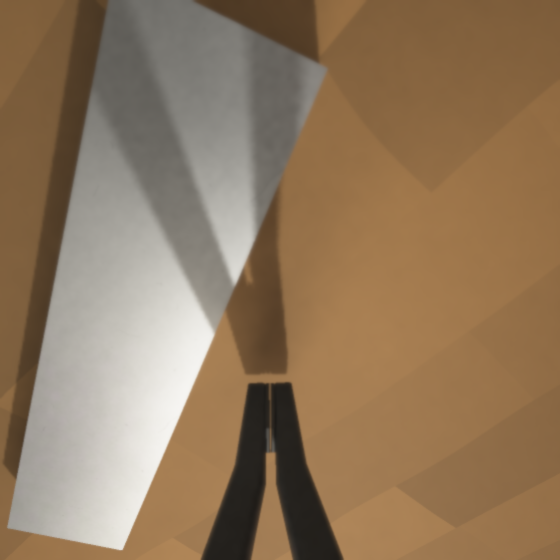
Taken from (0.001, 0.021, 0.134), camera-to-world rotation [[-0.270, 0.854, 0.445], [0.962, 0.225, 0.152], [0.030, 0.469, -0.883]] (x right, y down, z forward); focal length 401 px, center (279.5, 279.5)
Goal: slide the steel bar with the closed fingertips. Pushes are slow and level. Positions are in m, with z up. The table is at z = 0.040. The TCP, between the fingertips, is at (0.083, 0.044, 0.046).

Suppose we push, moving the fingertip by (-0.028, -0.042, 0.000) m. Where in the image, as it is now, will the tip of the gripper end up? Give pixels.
(135, 281)

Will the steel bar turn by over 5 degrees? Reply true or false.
true

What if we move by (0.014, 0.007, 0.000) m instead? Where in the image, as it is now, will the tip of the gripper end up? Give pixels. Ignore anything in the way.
(279, 430)

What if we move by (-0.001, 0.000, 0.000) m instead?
(271, 391)
